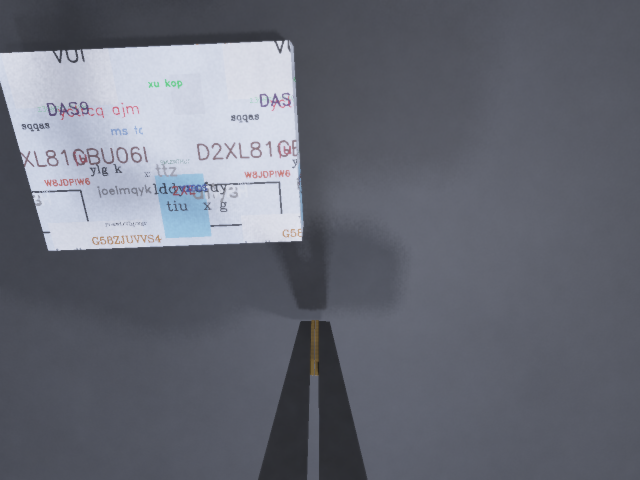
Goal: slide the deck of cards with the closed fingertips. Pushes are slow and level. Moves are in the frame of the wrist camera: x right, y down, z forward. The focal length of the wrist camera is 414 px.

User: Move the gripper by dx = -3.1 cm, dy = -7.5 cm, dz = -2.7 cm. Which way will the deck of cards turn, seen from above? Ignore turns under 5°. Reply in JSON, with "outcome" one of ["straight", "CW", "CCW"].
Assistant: {"outcome": "CCW"}

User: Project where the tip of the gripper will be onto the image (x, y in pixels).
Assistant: (219, 116)

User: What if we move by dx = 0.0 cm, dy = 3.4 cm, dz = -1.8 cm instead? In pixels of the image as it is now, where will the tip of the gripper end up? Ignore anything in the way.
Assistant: (314, 434)
